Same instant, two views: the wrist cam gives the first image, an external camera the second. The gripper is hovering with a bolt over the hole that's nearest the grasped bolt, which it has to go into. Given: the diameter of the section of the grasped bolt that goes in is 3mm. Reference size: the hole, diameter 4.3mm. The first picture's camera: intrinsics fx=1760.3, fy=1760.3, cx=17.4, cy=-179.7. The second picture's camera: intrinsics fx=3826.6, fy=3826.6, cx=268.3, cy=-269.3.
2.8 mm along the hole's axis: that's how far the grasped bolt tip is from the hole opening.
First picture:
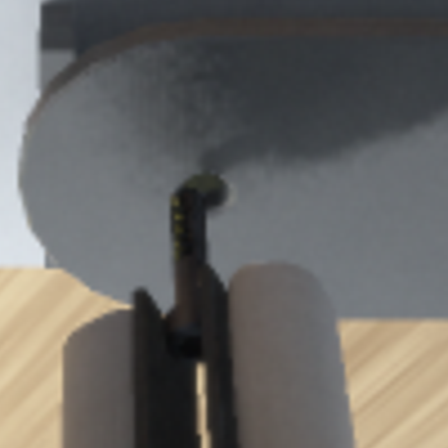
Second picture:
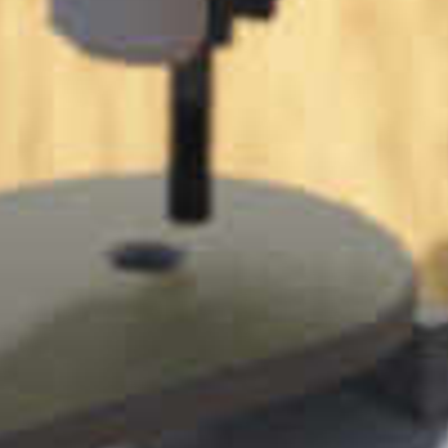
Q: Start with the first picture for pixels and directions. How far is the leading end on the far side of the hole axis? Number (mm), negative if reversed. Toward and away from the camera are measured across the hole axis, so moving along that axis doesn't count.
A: -2

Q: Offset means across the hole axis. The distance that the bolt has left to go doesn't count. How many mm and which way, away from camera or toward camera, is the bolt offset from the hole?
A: 2 mm toward the camera.
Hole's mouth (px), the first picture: (205, 195)
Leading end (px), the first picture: (187, 199)
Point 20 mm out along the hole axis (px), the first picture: (218, 376)
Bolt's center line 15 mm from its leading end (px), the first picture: (194, 334)
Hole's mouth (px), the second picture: (145, 256)
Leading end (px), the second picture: (189, 218)
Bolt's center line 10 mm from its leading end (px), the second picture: (191, 64)
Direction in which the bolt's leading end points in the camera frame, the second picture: [-0.01, 0.97, 0.24]
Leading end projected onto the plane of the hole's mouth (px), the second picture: (189, 261)
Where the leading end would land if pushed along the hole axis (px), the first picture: (185, 176)
